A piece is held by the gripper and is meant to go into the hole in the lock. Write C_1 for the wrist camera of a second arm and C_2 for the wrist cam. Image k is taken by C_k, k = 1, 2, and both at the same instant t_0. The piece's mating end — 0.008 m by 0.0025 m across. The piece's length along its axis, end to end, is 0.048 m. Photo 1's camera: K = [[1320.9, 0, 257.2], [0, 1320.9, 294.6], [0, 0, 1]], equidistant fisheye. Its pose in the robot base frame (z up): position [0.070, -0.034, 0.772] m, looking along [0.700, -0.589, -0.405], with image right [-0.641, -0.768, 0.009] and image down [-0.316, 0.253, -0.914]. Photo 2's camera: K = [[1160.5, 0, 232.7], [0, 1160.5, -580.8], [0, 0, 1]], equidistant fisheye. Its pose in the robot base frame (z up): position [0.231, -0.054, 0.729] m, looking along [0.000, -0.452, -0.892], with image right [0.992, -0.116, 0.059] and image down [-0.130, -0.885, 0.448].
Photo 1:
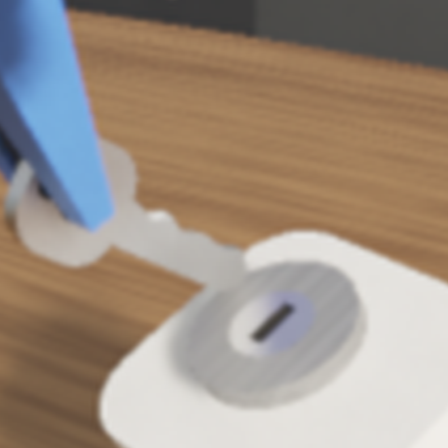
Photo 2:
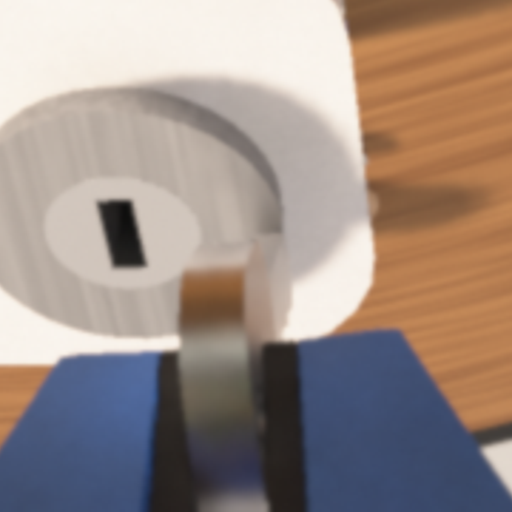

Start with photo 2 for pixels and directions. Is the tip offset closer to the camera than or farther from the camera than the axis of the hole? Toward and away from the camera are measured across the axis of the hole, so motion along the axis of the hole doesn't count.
Farther
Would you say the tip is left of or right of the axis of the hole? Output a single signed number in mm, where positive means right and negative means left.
13.9
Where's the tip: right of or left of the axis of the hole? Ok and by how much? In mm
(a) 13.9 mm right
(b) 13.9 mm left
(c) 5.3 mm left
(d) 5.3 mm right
a
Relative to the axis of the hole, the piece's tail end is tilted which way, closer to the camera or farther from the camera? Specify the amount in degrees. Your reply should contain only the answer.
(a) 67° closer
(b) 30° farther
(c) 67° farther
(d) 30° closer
d
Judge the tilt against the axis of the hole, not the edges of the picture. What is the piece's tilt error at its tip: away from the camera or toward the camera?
The tip is off by 30° away from the camera.
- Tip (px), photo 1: [240, 272]
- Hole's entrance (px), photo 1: [272, 323]
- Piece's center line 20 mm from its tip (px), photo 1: [157, 235]
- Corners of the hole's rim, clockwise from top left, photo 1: [246, 337], [284, 301], [298, 308], [259, 344]
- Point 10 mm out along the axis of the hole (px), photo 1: [250, 277]
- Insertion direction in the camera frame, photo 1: [0.34, 0.70, 0.63]
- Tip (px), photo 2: [276, 268]
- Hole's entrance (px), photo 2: [122, 234]
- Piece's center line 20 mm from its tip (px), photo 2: [260, 320]
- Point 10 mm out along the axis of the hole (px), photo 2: [112, 306]
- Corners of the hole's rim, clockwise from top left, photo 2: [95, 200], [132, 198], [148, 267], [112, 269]
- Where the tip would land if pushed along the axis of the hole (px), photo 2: [276, 263]
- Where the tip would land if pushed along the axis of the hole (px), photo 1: [241, 276]
